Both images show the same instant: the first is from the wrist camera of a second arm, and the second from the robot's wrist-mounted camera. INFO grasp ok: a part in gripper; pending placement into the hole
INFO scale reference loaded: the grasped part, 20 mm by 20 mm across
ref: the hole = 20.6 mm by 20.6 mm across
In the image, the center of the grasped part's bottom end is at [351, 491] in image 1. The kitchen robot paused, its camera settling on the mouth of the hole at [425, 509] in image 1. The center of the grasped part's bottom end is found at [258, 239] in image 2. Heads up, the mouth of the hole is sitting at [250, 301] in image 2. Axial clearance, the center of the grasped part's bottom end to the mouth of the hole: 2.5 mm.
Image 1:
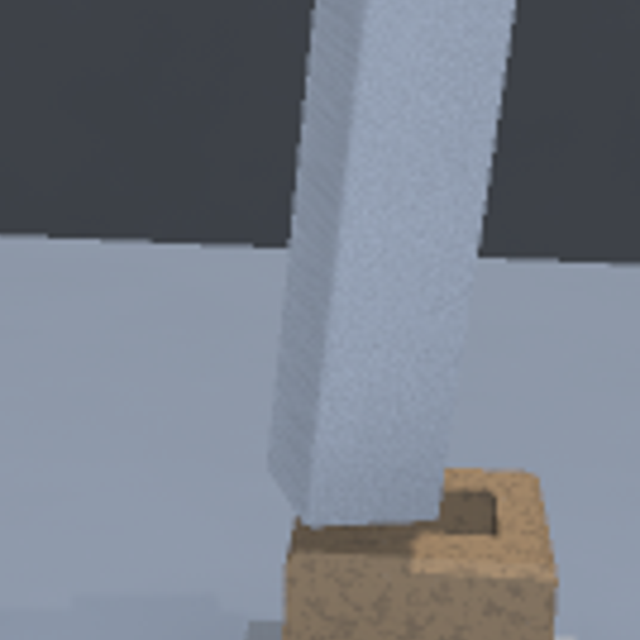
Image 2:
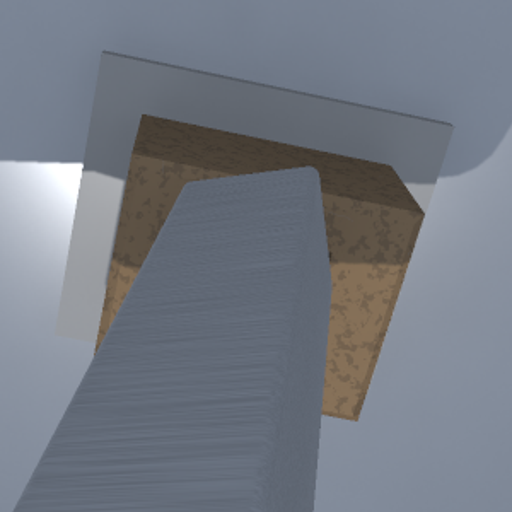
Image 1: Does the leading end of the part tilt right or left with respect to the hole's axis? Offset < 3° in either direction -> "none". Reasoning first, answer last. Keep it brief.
Leading end at [351, 491]
50 mm back along its center line: [394, 148]
If it were straight, that would be at [367, 136]
The difference has a component of 28.1 px right
At about 7.57 px/mm, that's 28.1 / 7.57 = 3.7 mm
Its tail end leans asin(3.7 / 50) = 4° that way, so its leading end points left
Final answer: left
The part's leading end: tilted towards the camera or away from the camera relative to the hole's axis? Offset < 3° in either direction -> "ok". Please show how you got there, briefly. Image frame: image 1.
If it were straight, the part would be seen about 72° from end-on
It's seen about 64° from end-on
Its tail end leans 72 - 64 = 8° towards the camera, so its leading end points away from the camera
Final answer: away
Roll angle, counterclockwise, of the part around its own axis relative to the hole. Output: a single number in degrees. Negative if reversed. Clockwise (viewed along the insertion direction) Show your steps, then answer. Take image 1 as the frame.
Across its leading end, its midline runs from [284, 494] to [416, 488]
Matched to the hole, that would run from [281, 482] to [420, 500]
So it's rolled about 22° counterclockwise
Final answer: 22
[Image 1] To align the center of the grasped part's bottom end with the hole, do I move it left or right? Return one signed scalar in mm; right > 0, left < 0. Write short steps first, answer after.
Leading end at [351, 491], hole at [425, 509]
Gap along the axis ≈ 2.5 mm
Pushed straight in, it lands at [350, 508]
Its miss has a component of 75.4 px left
Scale that way ≈ 6.99 px/mm
Offset = 75.4 / 6.99 = 10.8 mm
Final answer: 10.8
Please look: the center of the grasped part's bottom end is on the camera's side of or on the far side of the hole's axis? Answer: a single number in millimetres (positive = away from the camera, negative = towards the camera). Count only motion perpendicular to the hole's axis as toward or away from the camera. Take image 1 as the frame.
-1.4
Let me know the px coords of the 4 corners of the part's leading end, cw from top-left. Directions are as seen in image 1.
[263, 463], [392, 458], [441, 520], [305, 527]
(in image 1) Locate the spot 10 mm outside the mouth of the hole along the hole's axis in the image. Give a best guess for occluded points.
[429, 442]
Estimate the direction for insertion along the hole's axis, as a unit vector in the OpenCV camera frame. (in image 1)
[-0.05, 0.95, 0.32]
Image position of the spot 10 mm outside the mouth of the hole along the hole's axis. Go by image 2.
[253, 326]
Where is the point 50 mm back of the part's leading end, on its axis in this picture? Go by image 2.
[212, 406]
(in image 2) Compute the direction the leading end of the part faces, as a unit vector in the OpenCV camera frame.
[0.19, -0.46, 0.87]
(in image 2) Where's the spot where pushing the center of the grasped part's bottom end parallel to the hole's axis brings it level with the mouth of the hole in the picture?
[257, 234]
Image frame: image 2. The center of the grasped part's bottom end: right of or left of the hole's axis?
right
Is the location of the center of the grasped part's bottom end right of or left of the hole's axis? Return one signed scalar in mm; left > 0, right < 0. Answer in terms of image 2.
-2.5
